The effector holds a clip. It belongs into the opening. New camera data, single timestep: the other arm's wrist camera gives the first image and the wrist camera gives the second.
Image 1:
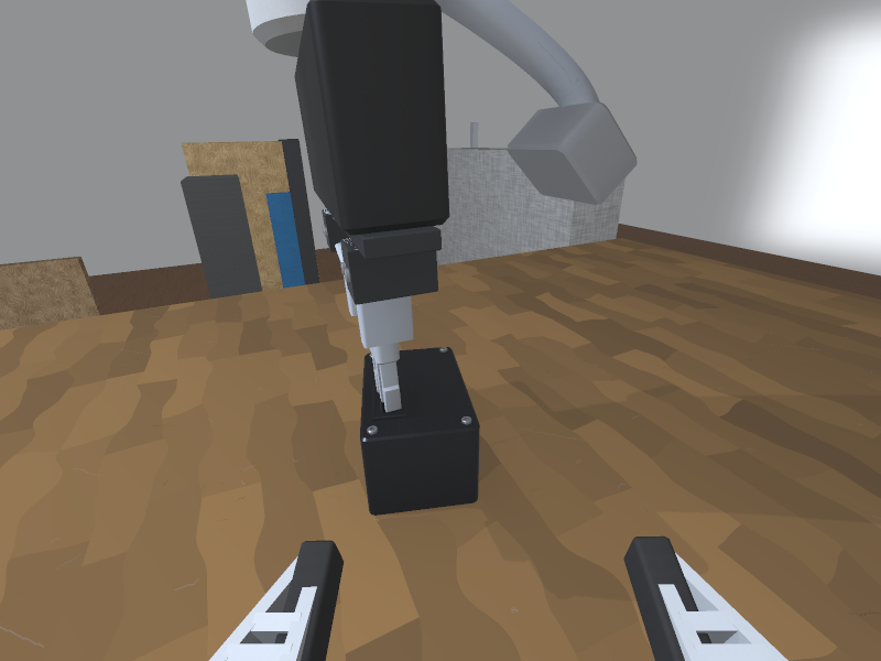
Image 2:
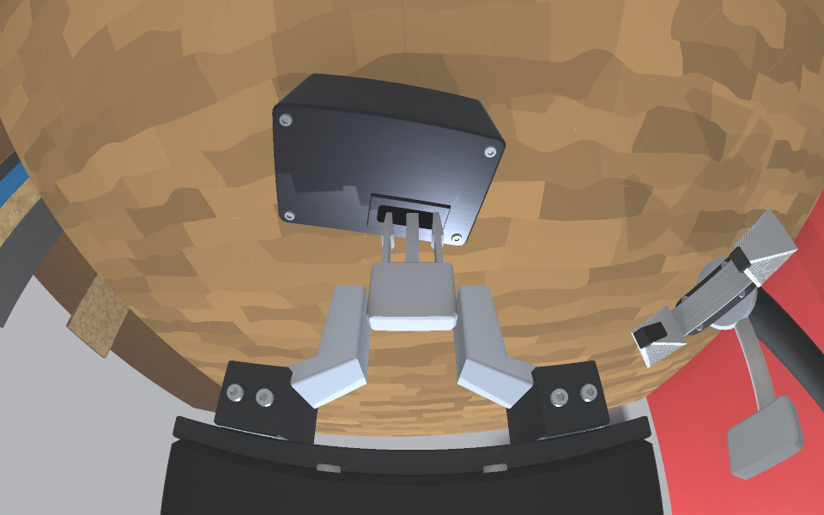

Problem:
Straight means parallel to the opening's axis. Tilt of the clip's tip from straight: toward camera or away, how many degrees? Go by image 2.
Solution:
Toward, 2°

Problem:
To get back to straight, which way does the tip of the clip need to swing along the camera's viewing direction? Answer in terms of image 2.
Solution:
Away from the camera

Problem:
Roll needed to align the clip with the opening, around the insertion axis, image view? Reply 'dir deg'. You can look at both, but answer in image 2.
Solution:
cw 12

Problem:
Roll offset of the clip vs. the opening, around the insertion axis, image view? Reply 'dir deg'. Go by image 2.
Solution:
ccw 12

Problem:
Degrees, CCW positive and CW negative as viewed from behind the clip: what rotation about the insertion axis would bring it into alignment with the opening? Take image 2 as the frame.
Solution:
-12°

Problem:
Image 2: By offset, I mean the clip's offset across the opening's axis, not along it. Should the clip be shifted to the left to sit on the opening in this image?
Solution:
Yes

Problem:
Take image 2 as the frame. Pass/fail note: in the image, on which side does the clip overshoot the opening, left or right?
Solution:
Right
